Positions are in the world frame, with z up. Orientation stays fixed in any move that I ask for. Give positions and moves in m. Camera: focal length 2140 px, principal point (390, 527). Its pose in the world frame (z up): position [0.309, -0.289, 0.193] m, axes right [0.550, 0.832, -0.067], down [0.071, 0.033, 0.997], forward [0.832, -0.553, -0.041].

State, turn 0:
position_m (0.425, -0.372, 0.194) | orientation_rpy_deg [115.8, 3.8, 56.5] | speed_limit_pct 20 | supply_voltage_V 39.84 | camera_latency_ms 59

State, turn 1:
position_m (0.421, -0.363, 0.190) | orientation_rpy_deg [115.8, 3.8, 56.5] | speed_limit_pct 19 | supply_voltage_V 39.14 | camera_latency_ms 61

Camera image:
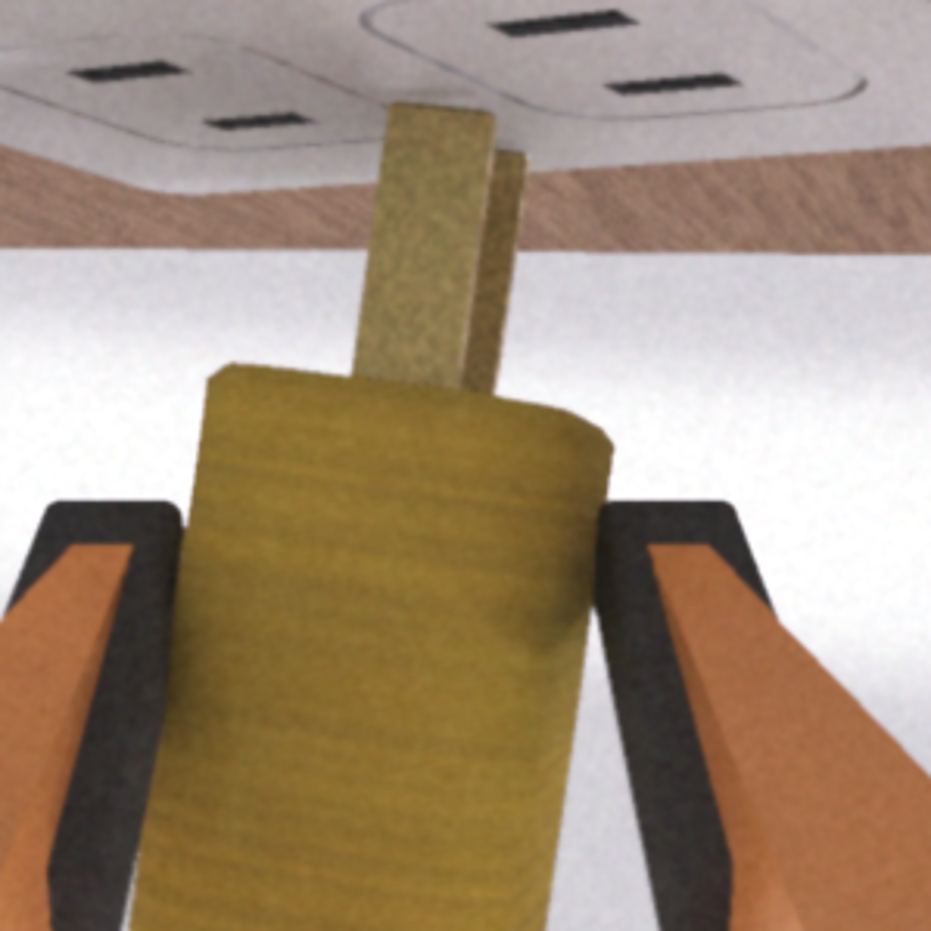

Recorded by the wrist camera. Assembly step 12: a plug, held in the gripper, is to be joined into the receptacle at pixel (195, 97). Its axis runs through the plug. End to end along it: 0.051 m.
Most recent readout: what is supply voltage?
39.14 V

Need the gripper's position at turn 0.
(0.425, -0.372, 0.194)

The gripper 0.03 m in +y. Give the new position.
(0.421, -0.333, 0.190)

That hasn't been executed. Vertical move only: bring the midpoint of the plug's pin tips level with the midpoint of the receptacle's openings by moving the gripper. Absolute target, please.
(0.421, -0.363, 0.189)
